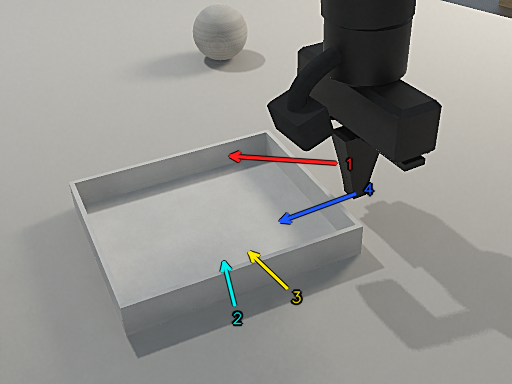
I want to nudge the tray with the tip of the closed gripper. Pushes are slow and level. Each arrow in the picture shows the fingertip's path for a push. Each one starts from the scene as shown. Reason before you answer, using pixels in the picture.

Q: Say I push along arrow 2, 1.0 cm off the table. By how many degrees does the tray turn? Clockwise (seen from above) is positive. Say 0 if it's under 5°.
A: Center of mass: (209, 222)
Path: (234, 305) to (224, 262)
Looking along the push, its line passes 0.4 cm right of the center of mass.
That leaves almost no lever to turn it.
Answer: 0

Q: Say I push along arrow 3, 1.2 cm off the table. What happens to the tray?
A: Center of mass: (209, 222)
Path: (286, 288) to (250, 252)
Looking along the push, its line passes 0.3 cm right of the center of mass.
That leaves almost no lever to turn it.
Answer: It slides along with almost no turn.
